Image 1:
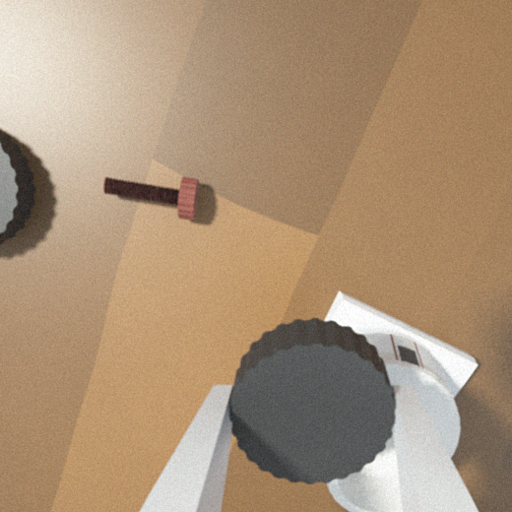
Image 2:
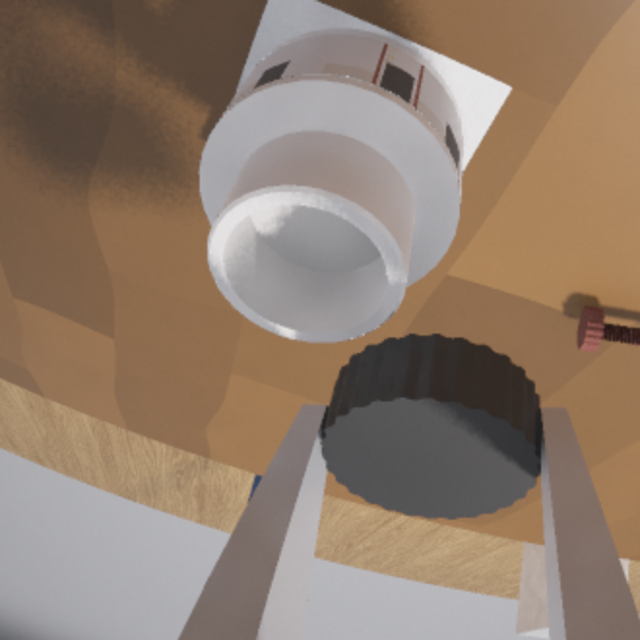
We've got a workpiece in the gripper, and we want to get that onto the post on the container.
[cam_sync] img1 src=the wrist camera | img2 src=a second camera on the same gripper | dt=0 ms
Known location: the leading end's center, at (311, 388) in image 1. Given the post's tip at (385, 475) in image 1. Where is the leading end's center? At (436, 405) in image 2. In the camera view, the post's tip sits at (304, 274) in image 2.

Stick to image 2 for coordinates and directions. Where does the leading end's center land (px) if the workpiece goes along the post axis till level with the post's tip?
(437, 394)

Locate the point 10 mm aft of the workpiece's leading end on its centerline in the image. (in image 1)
(312, 406)

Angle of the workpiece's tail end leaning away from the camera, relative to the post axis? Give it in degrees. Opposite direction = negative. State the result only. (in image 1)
0.3

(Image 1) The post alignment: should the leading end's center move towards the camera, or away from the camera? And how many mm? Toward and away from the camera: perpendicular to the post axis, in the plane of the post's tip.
36.5 mm away

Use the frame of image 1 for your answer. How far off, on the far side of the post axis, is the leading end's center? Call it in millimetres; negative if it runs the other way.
-36.5

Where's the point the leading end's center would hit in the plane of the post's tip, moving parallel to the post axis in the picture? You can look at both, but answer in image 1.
(311, 382)

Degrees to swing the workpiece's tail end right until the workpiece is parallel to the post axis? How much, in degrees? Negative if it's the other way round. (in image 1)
-2.5

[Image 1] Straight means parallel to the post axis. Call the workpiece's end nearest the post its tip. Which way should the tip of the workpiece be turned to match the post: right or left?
Right

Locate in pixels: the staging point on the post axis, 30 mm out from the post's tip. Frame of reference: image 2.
(268, 398)

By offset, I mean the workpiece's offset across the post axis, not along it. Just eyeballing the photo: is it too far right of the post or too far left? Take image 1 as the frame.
It's too far left.

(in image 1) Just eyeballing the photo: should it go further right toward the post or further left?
It should go further right.

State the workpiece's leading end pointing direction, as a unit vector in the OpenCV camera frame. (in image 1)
[-0.04, -0.47, 0.88]

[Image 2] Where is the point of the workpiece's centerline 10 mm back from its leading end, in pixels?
(432, 442)
